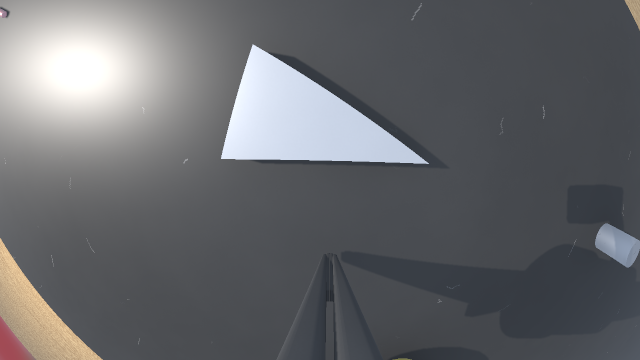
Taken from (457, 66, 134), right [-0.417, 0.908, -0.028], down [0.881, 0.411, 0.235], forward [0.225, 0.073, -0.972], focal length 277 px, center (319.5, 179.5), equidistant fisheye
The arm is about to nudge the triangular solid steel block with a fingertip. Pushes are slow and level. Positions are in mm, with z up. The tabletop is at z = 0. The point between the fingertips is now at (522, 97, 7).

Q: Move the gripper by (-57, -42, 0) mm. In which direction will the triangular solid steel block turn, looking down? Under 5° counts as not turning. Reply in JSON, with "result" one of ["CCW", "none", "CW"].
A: {"result": "none"}
